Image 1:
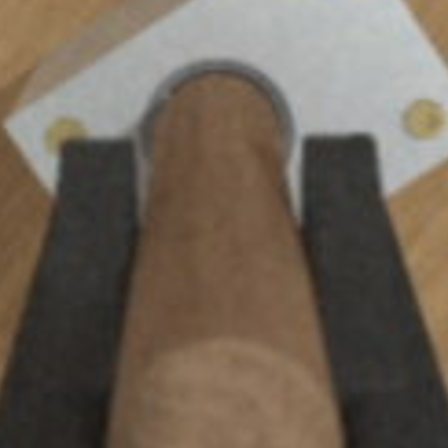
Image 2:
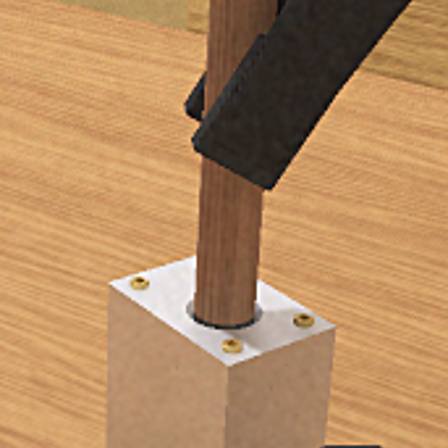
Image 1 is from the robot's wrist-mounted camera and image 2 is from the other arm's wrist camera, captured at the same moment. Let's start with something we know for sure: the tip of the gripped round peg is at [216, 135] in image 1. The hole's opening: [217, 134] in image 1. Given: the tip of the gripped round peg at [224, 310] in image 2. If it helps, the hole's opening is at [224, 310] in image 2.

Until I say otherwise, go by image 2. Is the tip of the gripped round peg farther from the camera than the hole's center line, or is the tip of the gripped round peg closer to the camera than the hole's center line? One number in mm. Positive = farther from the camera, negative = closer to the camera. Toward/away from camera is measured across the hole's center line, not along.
-0.1
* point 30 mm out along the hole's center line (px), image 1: [218, 200]
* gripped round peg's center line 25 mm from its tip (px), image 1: [218, 189]
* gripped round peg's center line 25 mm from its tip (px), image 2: [230, 215]
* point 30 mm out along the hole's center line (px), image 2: [230, 196]
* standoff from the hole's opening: 0.2 mm
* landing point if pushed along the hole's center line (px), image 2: [224, 310]
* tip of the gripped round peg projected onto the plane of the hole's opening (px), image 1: [216, 134]
